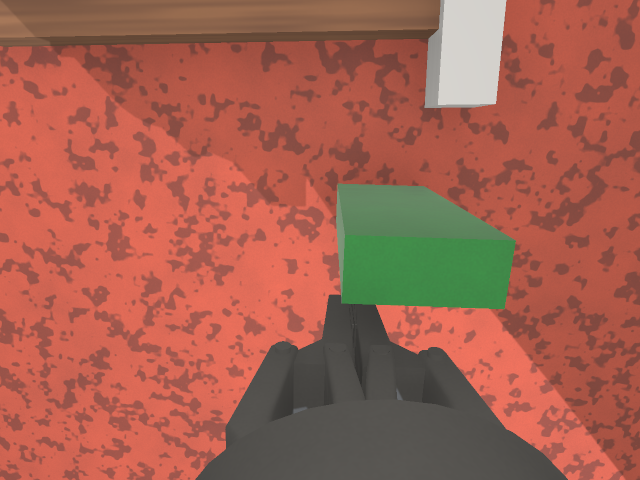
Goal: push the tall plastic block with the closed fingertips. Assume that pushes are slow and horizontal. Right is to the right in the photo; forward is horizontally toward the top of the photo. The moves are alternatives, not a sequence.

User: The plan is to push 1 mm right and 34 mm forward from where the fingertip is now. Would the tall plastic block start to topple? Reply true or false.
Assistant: true

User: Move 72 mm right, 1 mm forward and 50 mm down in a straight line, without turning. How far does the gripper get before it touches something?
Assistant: All the way

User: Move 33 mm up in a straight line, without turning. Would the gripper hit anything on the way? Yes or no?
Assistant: No

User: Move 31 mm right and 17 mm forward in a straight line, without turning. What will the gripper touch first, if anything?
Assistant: The tall plastic block

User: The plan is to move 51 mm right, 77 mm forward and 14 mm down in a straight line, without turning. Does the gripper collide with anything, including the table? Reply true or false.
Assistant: true
